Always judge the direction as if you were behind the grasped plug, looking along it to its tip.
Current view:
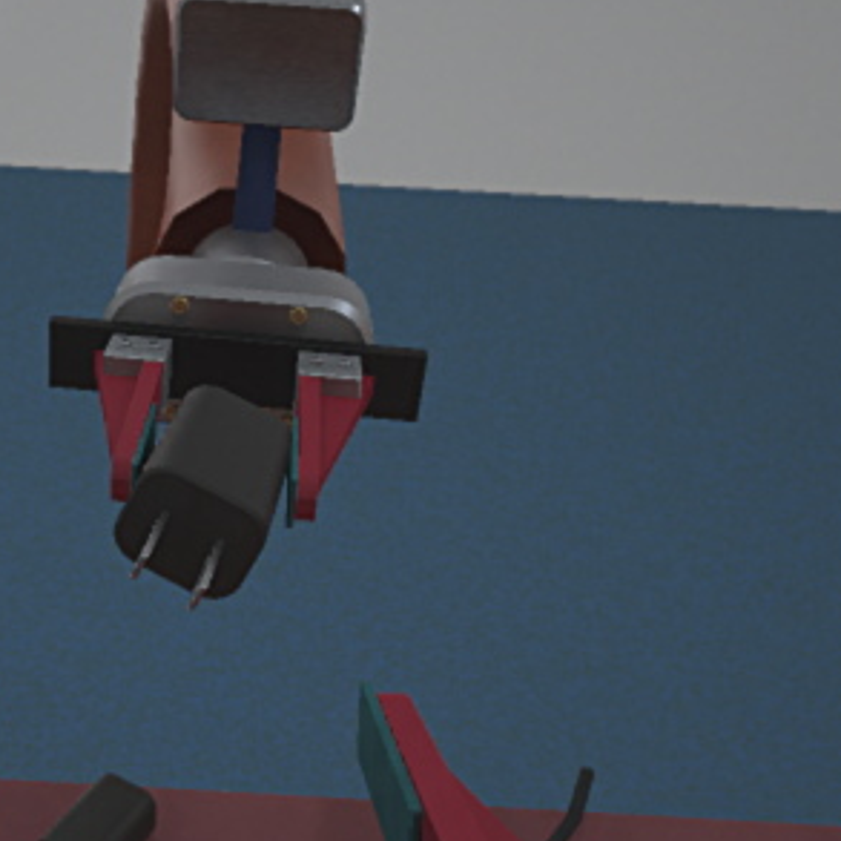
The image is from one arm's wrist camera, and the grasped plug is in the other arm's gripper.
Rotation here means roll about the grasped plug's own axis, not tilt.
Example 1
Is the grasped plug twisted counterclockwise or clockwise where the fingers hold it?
Counterclockwise
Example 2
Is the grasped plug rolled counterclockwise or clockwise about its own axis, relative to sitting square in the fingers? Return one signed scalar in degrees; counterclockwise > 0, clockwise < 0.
+21
